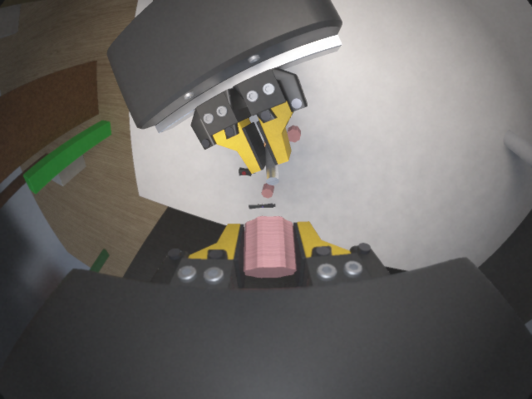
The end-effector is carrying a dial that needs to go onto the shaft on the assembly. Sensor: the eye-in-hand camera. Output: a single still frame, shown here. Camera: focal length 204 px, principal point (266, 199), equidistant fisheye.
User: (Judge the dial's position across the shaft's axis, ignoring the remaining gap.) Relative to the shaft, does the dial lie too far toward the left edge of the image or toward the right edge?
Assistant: It lies too far toward the left edge.

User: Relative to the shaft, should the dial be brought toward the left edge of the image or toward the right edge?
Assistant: It should be brought toward the right edge.

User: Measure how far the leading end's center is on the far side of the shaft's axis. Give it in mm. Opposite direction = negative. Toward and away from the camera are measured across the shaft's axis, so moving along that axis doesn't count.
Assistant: 2.3
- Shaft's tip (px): (272, 181)
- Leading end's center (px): (268, 226)
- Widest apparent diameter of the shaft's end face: 13 px
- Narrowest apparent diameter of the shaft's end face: 8 px
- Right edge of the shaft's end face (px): (278, 181)
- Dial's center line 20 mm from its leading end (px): (269, 270)
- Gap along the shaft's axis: 23.8 mm
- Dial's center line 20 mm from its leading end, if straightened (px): (269, 270)
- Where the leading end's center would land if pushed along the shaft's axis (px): (267, 184)
